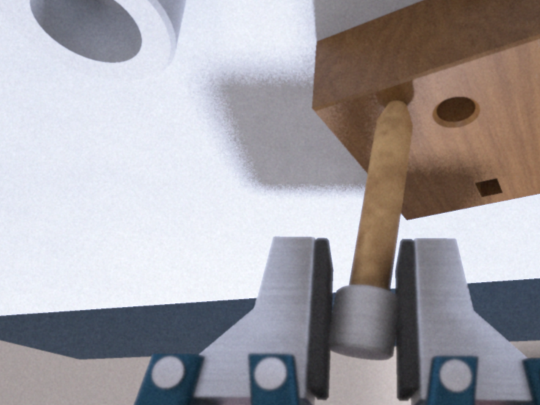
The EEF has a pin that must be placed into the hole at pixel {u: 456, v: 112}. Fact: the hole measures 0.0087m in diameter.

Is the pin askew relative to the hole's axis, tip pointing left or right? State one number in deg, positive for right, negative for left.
8
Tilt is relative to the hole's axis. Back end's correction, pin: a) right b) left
a
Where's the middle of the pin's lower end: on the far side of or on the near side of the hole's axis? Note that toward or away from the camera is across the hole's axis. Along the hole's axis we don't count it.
near side
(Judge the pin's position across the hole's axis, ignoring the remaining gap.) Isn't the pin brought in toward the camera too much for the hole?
Yes
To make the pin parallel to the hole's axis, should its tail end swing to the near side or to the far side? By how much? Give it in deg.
0°
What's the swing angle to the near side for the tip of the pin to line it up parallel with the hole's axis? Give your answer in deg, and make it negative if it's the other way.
0
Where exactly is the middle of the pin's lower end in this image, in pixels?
[397, 107]
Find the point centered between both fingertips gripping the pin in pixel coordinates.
[364, 254]
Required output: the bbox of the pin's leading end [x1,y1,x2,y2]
[387, 100, 407, 113]
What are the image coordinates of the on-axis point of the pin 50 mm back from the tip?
[362, 331]
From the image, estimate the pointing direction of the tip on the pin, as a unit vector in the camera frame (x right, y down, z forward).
[0.15, -0.92, 0.35]
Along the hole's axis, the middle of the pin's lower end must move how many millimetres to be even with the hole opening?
0.5 mm
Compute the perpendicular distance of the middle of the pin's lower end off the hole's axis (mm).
13.4 mm
